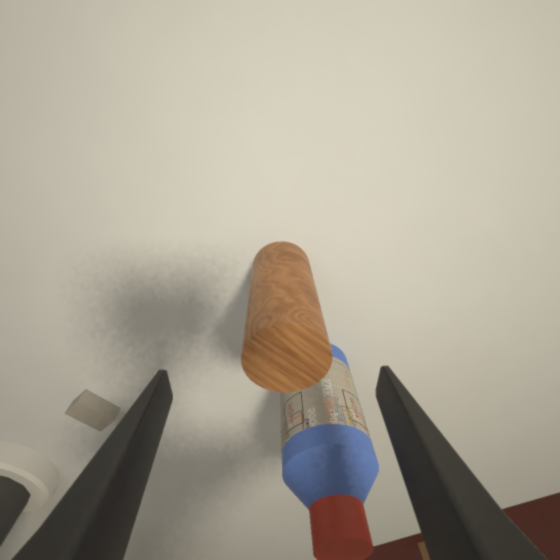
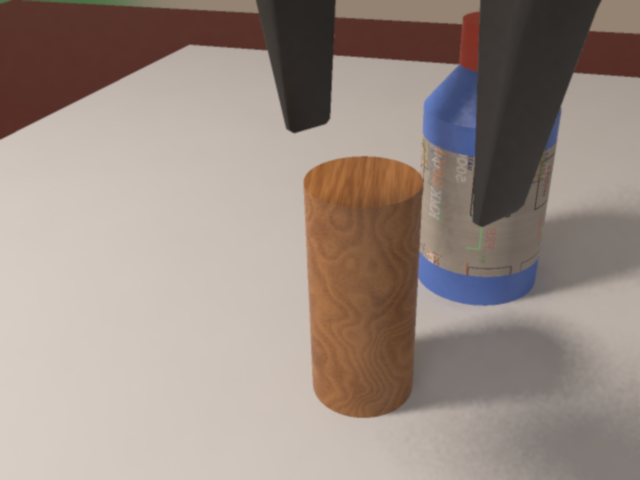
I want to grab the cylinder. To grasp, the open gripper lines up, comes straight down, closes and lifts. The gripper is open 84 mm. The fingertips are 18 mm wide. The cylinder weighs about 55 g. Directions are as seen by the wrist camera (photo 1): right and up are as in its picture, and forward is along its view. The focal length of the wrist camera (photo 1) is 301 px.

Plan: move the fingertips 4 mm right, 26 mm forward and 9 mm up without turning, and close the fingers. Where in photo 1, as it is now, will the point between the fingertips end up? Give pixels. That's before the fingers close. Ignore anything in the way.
(282, 345)

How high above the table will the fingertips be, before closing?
61 mm

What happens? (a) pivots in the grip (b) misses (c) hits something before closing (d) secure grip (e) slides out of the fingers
d

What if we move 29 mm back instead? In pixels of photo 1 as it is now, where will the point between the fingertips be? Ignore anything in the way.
(273, 412)

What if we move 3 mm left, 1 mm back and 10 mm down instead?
(267, 408)

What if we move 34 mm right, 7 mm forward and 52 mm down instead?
(355, 497)

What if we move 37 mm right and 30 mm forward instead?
(349, 360)

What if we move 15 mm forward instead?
(275, 370)

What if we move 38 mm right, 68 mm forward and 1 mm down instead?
(336, 347)

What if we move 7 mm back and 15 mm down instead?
(274, 427)

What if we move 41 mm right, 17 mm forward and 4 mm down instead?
(364, 377)
